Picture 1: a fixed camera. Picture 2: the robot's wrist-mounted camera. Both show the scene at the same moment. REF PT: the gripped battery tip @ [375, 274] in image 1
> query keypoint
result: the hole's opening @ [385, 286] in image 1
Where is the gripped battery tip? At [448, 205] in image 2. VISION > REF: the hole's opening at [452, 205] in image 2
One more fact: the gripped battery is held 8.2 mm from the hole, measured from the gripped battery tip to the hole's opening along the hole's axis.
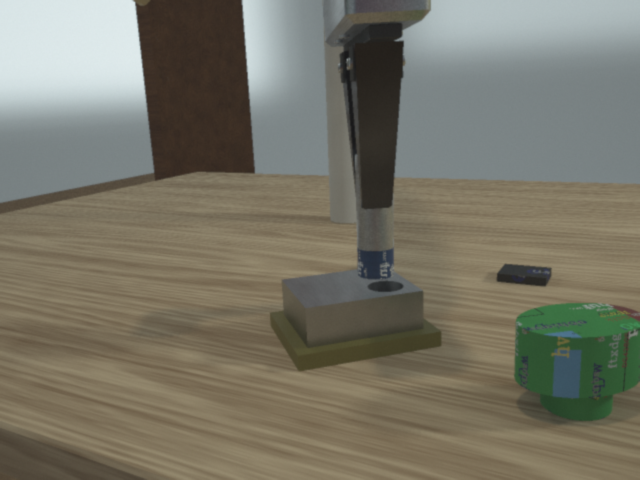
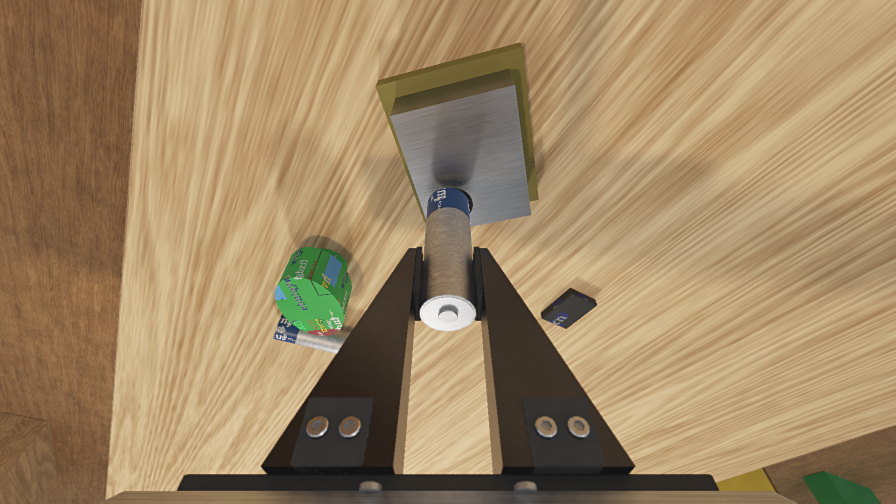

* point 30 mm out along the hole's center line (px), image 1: [384, 236]
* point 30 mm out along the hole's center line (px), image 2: [453, 241]
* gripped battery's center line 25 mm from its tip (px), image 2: [448, 236]
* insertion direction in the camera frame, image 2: [0.00, -0.66, 0.75]
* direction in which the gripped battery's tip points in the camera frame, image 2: [0.00, -0.67, 0.74]
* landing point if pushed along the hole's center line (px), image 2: [448, 196]
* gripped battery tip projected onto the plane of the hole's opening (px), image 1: [376, 288]
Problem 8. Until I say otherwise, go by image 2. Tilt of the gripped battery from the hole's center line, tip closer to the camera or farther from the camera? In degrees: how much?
1° closer
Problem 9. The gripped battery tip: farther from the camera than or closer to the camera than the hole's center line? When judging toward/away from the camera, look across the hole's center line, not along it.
closer
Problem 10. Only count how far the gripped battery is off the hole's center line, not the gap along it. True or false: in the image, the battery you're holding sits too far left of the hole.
True
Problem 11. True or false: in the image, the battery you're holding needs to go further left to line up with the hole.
False
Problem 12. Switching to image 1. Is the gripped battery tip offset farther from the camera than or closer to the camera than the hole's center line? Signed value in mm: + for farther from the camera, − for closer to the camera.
-3
